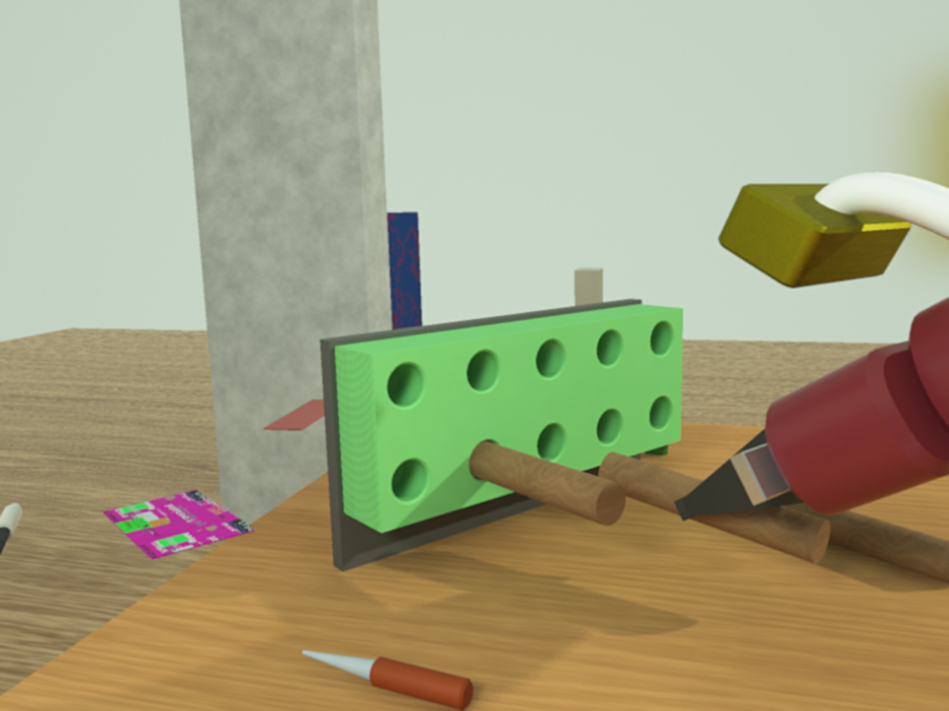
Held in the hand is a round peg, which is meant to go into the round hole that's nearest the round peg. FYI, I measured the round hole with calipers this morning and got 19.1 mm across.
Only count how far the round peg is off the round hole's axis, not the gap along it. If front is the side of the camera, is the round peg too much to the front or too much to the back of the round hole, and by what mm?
Too much to the back, 2 mm.
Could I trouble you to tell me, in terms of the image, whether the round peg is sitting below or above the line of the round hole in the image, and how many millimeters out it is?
Below, 5 mm
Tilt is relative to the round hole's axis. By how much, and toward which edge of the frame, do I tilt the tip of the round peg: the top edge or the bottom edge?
2° toward the bottom edge
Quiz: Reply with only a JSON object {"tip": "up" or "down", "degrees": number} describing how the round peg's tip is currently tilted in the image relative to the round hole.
{"tip": "up", "degrees": 2}
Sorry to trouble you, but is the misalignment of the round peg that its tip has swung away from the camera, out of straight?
No
